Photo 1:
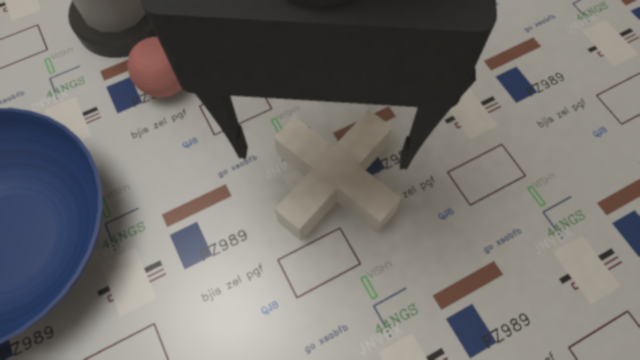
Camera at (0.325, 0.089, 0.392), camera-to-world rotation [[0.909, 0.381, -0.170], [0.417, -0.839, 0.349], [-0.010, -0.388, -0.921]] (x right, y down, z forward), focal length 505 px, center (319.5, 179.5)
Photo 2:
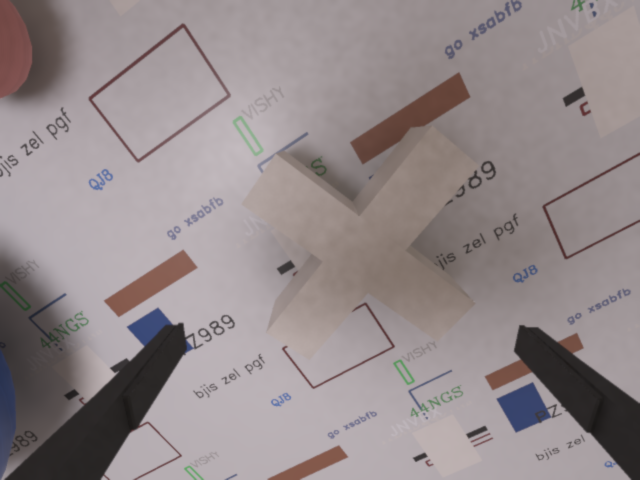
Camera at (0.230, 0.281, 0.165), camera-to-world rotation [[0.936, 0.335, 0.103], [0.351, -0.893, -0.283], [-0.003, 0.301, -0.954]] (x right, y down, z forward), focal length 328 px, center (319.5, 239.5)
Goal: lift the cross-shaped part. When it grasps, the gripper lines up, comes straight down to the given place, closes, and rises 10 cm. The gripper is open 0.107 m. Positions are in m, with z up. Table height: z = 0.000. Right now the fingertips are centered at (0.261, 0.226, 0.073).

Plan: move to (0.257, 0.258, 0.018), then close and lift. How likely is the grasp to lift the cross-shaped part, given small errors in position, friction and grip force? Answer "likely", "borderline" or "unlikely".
likely
